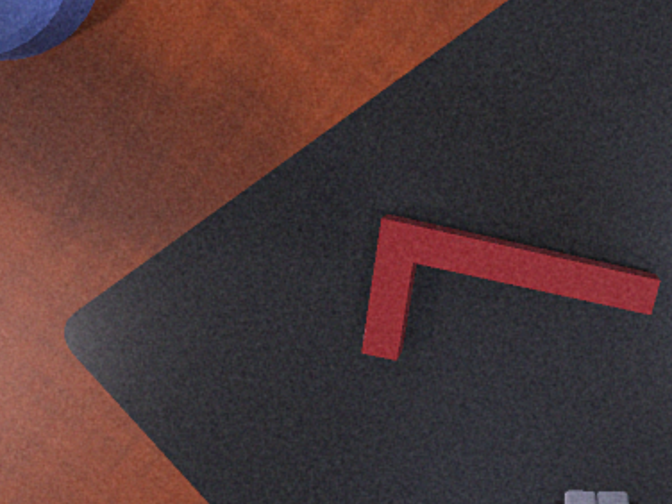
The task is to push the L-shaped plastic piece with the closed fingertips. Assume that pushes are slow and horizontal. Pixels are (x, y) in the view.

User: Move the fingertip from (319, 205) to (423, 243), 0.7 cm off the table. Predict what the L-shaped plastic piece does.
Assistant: It slides along with almost no turn.
